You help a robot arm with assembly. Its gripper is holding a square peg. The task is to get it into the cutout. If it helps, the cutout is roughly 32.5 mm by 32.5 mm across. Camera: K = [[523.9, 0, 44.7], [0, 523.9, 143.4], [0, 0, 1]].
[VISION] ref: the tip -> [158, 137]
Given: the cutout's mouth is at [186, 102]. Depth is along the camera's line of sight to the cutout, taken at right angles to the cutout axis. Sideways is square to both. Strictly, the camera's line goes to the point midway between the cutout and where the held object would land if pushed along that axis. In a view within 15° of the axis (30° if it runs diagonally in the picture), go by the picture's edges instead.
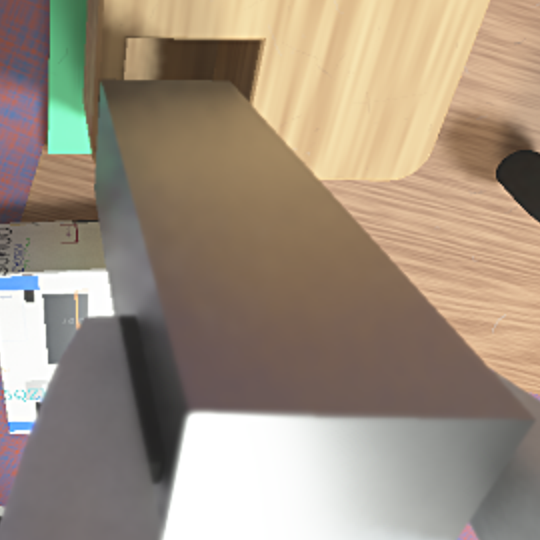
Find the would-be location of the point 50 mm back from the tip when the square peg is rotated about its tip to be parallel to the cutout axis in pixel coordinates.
[213, 268]
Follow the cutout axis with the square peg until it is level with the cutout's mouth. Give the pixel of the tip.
[155, 130]
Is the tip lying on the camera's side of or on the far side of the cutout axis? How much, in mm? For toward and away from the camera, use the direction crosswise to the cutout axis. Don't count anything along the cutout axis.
Far side, 3.3 mm
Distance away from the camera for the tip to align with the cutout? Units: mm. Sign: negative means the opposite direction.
-3.3
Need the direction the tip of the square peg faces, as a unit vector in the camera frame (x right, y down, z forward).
[0.00, -0.45, 0.89]
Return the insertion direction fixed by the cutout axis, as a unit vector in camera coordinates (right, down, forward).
[0.00, -0.45, 0.89]
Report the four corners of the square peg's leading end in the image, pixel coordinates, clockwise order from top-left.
[100, 79], [229, 80], [210, 190], [94, 189]
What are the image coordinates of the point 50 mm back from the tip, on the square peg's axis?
[214, 268]
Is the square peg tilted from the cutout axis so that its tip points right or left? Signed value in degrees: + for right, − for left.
0.0
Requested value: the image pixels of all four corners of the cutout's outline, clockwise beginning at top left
[127, 38], [262, 40], [238, 159], [117, 157]
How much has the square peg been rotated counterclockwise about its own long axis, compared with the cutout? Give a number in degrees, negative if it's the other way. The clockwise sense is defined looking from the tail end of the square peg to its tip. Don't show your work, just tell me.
0.0
